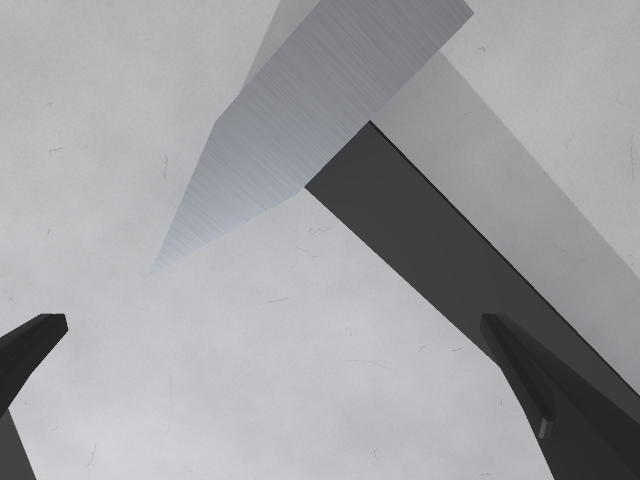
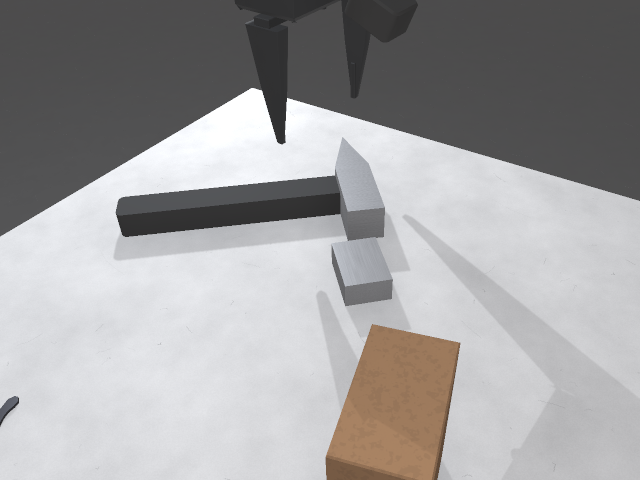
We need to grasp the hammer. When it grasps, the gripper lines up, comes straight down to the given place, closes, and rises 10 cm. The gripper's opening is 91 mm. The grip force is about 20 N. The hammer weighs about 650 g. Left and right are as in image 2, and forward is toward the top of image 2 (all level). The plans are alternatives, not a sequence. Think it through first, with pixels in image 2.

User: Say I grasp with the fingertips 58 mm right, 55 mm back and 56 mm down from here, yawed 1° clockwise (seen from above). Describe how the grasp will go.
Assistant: Open fingertips: [360, 240] and [424, 186]
Their height above the table: 11 mm
Way in: clear.
The fingers overlap it by 18 mm from their tips.
They meet a corner or a slope.
That's too steep for friction to hold.
Answer: It slips out as the fingers close.

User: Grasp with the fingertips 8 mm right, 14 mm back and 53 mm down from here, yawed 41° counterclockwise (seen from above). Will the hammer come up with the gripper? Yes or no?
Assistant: Open fingertips: [327, 154] and [334, 213]
Their height above the table: 14 mm
Way in: clear.
The fingers overlap it by 8 mm from their tips.
Width at the pads: 26 mm
Once gripped, the pads press on it head-on.
Weight: about 650 g
Center of mass: [343, 193], 10 mm horizontally from the middle of where it's gripped
The pads can hold that.
Answer: Yes

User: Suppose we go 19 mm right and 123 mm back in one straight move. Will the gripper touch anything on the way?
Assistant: Path of the gripper's tip: [320, 119] to [349, 206]
Height above the table: 68 mm to 68 mm
Nothing is in the way.
Answer: No.
